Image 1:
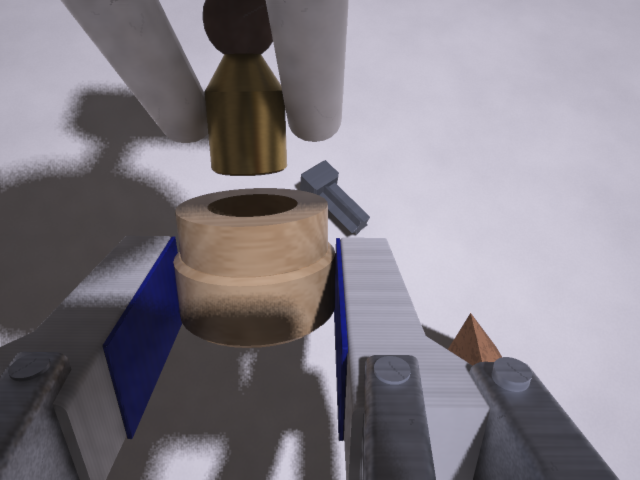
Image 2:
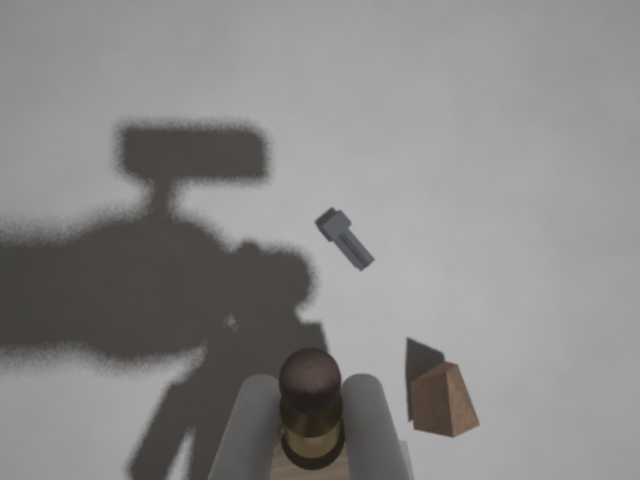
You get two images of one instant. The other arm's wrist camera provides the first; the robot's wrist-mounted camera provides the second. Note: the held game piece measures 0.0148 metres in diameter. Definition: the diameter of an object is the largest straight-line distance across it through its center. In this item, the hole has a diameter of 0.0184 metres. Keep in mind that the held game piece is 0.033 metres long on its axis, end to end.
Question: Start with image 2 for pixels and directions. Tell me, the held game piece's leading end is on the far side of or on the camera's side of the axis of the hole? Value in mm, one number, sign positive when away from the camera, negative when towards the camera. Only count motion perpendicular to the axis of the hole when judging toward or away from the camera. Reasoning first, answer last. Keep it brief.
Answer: Image 2: leading end at (312, 426), hole at (312, 432)
Image 1: leading end at (249, 169), hole at (253, 204)
Let g be the gap along the axis, d the offset away from image 2's camera, and s the offset to the right in image 2
s ≈ -0.1 mm
In image 2 it looks 1.3 mm out along the axis: 0.31 g + 0.95 d = 1.3
In image 1 it looks 7.0 mm out along the axis: 0.97 g + 0.25 d - 0.03 s = 7.0
Solving: g = 7.5 mm, d = -1.1 mm
=> -1.1
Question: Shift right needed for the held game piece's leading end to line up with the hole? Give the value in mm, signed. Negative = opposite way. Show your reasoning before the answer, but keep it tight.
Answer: Leading end at (312, 426), hole at (312, 432)
Gap along the axis ≈ 7.4 mm
Pushed straight in, it lands at (312, 436)
Its miss has a component of 0.4 px left
Scale that way ≈ 3.58 px/mm
Offset = 0.4 / 3.58 = 0.1 mm
=> 0.1
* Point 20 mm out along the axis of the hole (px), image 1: (246, 102)
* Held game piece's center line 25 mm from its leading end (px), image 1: (241, 31)
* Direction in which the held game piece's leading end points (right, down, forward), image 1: [0.01, 0.95, 0.33]
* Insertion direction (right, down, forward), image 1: [0.01, 0.95, 0.33]
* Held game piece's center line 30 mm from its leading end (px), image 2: (309, 372)
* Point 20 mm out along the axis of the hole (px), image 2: (311, 402)
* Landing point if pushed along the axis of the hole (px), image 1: (252, 205)
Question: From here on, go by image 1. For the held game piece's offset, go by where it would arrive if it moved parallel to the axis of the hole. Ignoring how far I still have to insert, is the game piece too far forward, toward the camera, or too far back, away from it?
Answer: It's too far forward.
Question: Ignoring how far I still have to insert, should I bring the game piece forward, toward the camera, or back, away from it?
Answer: I should bring it back.
